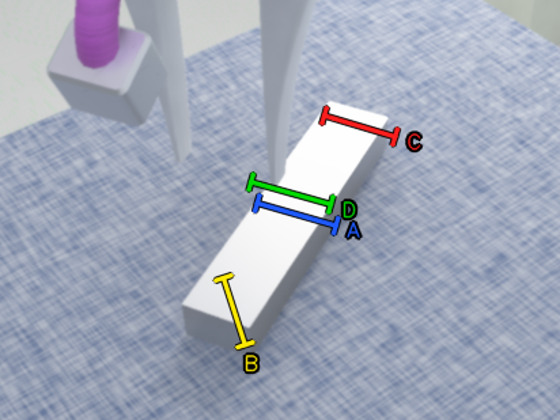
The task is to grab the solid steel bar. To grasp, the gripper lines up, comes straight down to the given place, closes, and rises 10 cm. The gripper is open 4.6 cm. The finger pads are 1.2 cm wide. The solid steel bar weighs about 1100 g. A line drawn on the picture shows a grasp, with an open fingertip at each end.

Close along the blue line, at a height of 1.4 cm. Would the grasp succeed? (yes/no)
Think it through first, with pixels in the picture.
Open fingertips: [257, 203] and [335, 225]
Way in: clear.
The fingers overlap it by 0.8 cm from their tips.
Width at the pads: 3.6 cm
Once gripped, the pads press on it head-on.
Weight: about 1100 g
Center of mass: [294, 218], 0.1 cm horizontally from the middle of where it's gripped
The pads can hold that.
Answer: yes
